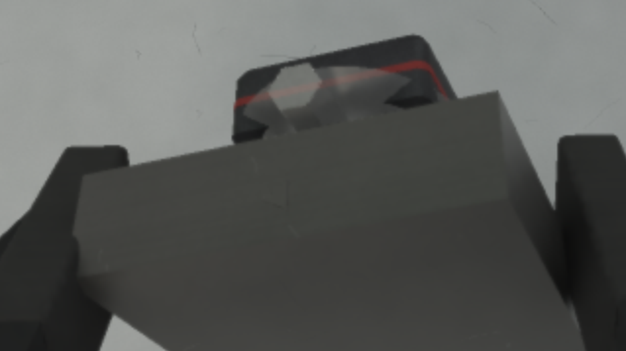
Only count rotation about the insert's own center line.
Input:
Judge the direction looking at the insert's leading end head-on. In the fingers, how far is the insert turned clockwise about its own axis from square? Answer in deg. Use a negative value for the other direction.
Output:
18.5
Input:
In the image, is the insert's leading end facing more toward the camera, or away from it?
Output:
Away
